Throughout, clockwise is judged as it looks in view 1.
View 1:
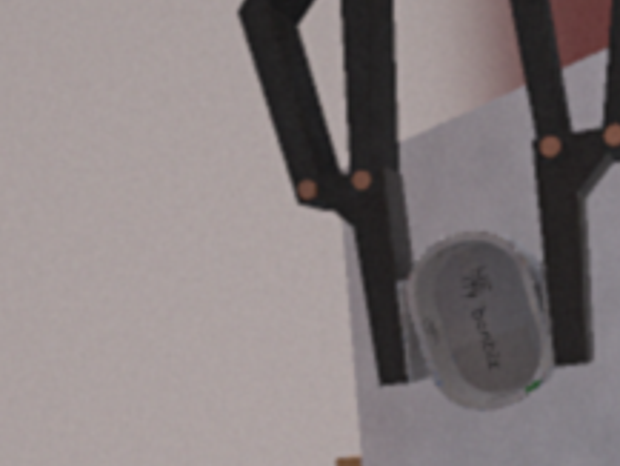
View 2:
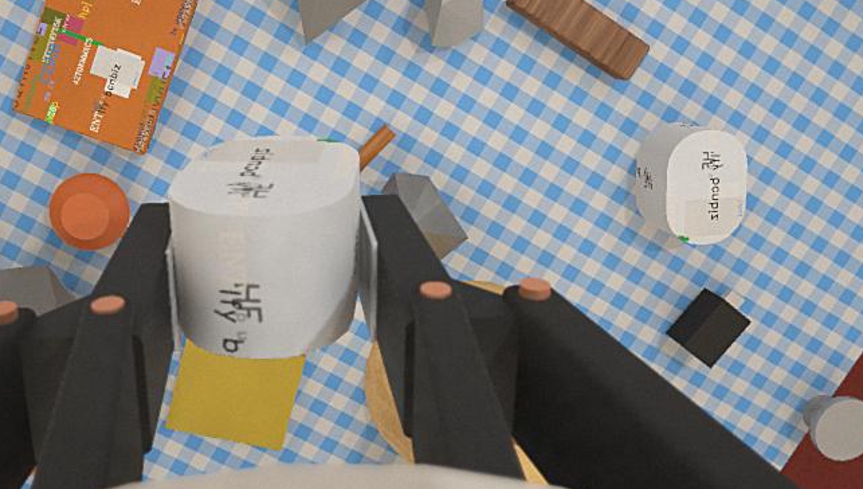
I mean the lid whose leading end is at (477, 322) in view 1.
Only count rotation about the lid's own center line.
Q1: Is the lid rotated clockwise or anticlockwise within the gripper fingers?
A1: anticlockwise
